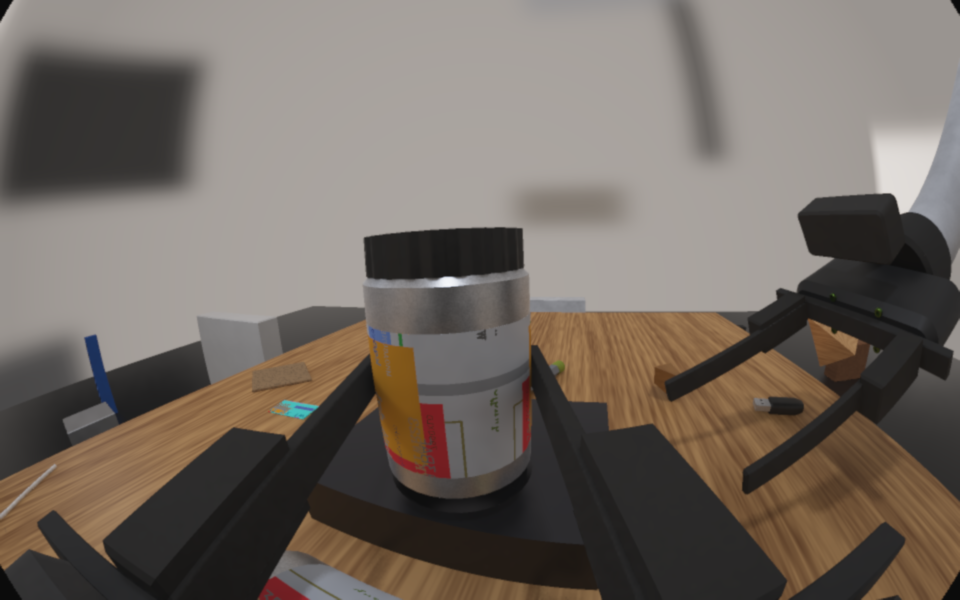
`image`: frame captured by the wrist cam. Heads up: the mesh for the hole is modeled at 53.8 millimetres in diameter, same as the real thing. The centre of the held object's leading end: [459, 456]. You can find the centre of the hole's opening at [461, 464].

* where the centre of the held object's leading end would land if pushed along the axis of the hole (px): [461, 478]
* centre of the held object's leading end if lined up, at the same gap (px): [460, 443]
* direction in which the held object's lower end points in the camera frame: [0.05, 0.99, 0.15]
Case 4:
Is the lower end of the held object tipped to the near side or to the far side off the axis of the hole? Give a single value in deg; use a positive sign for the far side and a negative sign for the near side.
-0.7
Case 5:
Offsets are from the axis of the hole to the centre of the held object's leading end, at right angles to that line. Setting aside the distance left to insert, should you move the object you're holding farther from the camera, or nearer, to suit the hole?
Farther
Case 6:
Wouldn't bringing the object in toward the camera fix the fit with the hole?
No
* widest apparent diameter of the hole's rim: 130 px
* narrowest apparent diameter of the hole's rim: 77 px
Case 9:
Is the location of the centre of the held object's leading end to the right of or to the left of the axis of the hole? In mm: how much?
left, 0.5 mm
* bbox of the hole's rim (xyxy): [397, 431, 527, 508]
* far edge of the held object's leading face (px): [457, 424]
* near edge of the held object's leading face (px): [463, 498]
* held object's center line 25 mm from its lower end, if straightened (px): [454, 398]
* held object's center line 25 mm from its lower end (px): [454, 397]
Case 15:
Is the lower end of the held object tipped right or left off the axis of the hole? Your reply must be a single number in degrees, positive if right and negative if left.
0.4
